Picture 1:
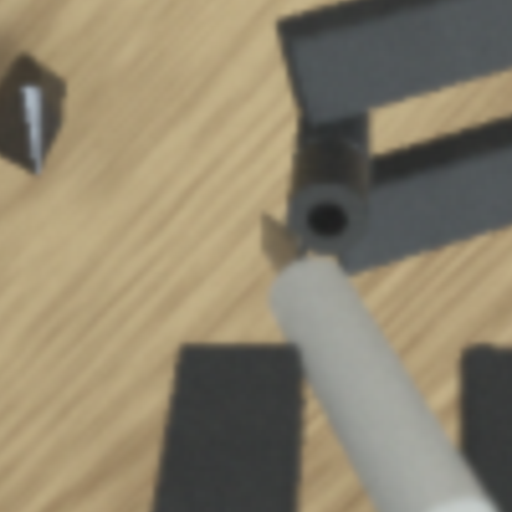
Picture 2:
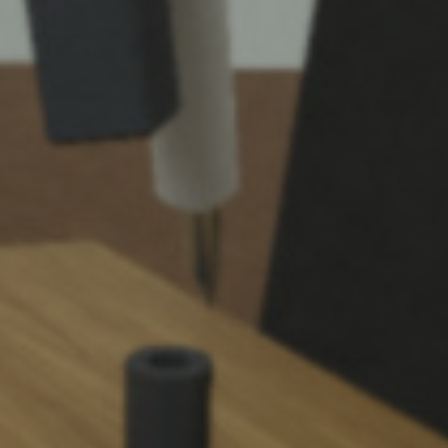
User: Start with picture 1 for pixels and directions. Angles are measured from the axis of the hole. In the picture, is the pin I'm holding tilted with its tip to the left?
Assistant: Yes
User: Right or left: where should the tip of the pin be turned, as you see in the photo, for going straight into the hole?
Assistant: right
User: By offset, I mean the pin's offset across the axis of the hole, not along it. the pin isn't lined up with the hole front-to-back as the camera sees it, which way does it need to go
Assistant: back, away from the camera
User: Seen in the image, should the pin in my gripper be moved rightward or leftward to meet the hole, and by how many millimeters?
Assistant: Rightward, 7 mm
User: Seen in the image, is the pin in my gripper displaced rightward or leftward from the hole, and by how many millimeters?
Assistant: Leftward, 7 mm
